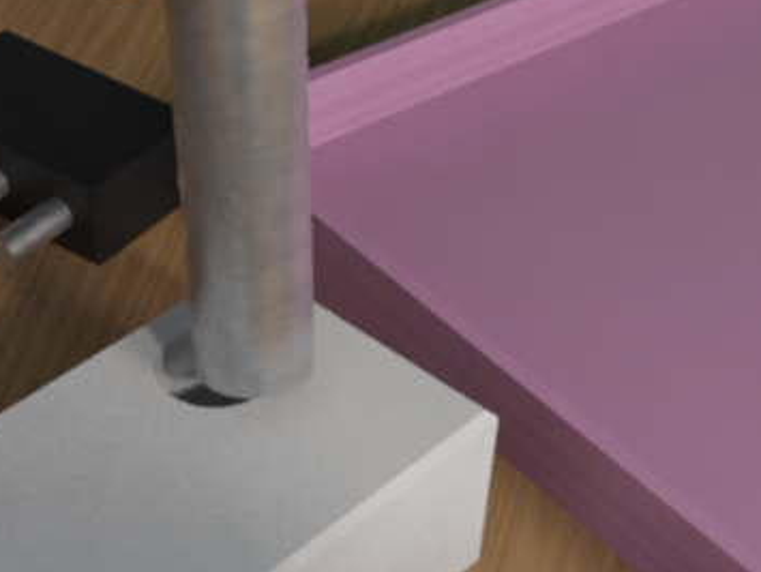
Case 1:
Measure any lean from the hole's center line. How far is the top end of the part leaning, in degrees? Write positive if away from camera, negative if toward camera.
+7°
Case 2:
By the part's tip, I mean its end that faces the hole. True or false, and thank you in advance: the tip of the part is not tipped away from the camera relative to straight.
True
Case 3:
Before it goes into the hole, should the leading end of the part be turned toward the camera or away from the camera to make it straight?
away
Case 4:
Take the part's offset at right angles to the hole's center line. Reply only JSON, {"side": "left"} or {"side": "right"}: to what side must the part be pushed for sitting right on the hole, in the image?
{"side": "left"}
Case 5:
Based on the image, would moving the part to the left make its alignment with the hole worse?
No
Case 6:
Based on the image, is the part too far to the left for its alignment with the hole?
No
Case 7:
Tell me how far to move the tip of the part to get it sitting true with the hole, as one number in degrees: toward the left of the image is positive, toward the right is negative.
2°
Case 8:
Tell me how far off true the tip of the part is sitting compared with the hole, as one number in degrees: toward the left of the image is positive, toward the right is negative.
-2°
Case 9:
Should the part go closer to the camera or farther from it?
Farther
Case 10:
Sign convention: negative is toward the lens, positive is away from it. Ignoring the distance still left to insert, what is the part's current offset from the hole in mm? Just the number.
-2.2
